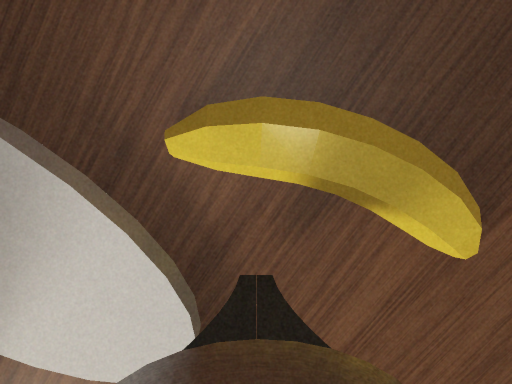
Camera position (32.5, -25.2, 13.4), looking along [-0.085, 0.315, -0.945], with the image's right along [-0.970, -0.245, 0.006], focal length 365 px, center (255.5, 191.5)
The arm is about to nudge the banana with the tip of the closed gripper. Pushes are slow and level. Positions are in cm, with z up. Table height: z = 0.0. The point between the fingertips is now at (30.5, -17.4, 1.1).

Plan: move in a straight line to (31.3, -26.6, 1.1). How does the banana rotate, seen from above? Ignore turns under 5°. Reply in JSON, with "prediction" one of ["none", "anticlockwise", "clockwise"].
{"prediction": "clockwise"}

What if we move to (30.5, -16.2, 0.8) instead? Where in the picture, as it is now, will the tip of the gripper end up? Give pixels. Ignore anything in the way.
(248, 306)

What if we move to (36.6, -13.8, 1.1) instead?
(87, 328)

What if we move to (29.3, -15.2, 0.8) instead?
(271, 329)
